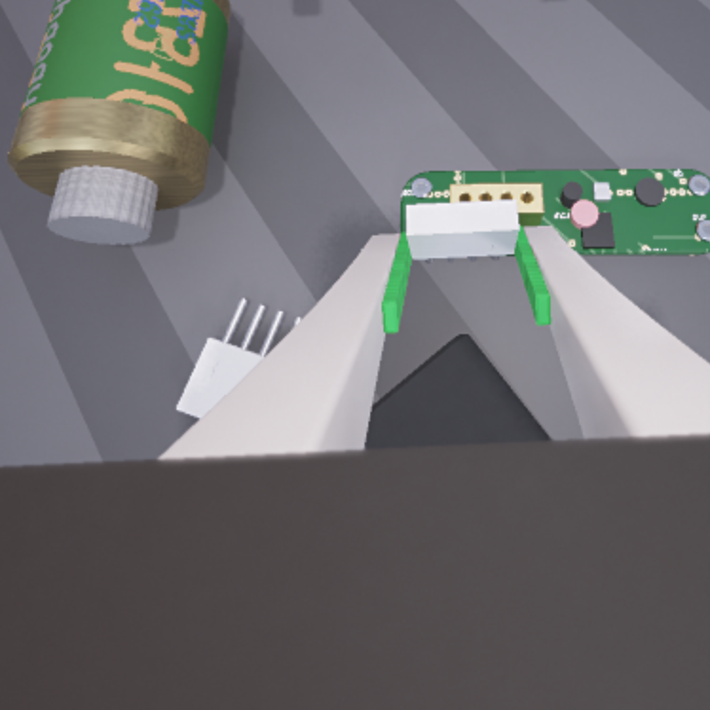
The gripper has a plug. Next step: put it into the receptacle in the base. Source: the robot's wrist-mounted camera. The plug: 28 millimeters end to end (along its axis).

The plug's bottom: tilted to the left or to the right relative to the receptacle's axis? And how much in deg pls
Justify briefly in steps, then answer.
Bottom at (462, 258)
20 mm back along its center line: (462, 229)
If it were straight, that would be at (460, 231)
The difference has a component of 1.5 px to the right
At about 4.96 px/mm, that's 1.5 / 4.96 = 0.3 mm
Its tail end leans asin(0.3 / 20) = 1° that way, so its bottom points to the left
So: Left, 1°

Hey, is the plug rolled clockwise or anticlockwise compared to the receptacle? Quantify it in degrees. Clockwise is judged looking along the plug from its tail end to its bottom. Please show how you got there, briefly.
Across its bottom, its midline runs from (425, 259) to (499, 256)
Matched to the receptacle, that would run from (425, 258) to (499, 258)
So it's rolled about 3° anticlockwise
So: Anticlockwise, 3°

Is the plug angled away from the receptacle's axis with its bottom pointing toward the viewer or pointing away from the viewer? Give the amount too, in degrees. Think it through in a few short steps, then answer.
If it were straight, the plug would be seen about 15° from end-on
It's seen about 16° from end-on
Its tail end leans 16 - 15 = 1° away from the viewer, so its bottom points toward the viewer
So: Toward, 1°

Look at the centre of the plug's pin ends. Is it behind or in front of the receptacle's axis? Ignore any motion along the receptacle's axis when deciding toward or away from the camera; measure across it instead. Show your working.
Bottom at (462, 258), receptacle at (496, 197)
Gap along the axis ≈ 3.7 mm
Pushed straight in, it lands at (462, 262)
Its miss has a component of 65.9 px toward the viewer
Scale that way ≈ 3.98 px/mm
Offset = 65.9 / 3.98 = 16.6 mm
So: In front
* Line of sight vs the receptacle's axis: 21°
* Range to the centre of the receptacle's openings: 15.5 cm
